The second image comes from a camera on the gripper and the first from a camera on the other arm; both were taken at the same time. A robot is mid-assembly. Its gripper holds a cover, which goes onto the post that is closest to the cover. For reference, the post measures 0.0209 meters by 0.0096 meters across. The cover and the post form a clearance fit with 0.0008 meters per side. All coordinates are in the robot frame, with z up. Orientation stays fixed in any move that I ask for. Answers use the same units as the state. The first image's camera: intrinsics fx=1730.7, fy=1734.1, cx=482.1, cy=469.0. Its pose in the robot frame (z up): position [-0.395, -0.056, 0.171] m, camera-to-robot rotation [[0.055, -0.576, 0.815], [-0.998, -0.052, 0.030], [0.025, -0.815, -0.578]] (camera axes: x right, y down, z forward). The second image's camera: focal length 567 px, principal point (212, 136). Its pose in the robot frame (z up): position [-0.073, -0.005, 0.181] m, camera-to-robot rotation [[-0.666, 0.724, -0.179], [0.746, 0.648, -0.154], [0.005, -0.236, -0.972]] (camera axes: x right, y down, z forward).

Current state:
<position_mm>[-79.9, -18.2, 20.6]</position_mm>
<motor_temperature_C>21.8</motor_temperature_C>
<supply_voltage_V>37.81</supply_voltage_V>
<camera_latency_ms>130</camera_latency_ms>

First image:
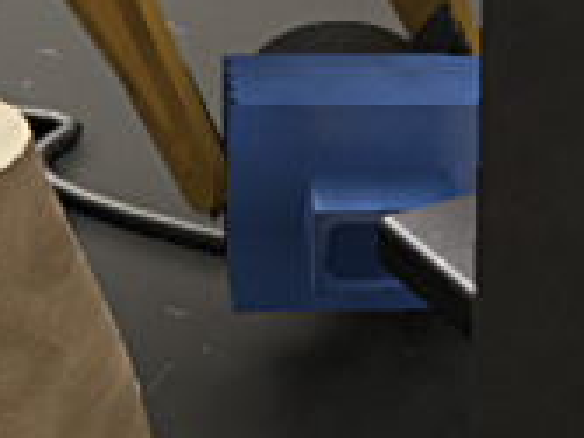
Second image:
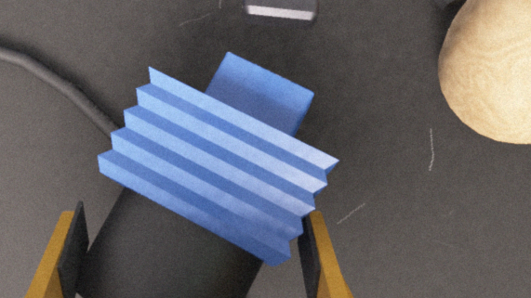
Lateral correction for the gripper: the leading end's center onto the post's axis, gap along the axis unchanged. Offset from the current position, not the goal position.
[-0.1, 0.2, 10.8]

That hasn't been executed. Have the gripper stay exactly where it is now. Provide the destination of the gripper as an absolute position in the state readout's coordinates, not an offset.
[-79.9, -18.2, 20.6]
